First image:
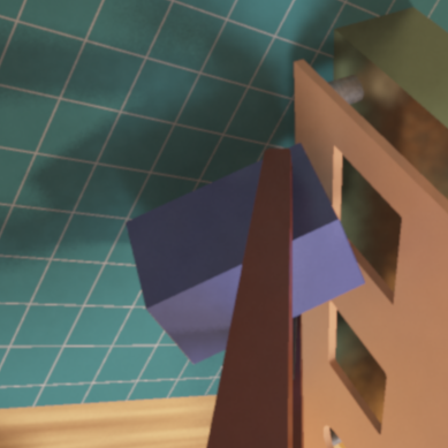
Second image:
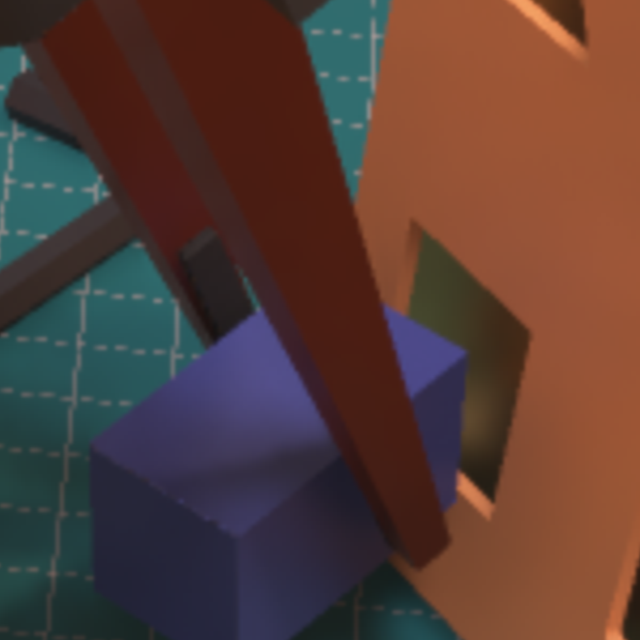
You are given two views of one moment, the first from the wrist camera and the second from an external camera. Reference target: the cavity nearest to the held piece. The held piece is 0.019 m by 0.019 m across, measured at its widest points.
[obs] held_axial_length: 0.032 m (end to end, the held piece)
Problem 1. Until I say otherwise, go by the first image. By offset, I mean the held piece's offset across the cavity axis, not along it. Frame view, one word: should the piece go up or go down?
down
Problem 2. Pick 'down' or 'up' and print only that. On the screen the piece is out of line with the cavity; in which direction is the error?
up
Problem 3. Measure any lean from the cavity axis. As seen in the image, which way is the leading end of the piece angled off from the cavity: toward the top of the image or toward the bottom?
top
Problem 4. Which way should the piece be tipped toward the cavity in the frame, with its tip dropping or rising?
dropping
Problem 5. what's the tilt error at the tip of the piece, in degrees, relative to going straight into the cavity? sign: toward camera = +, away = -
+20.9°
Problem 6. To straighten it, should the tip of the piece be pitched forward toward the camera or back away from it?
The tip should be pitched back away from the camera.
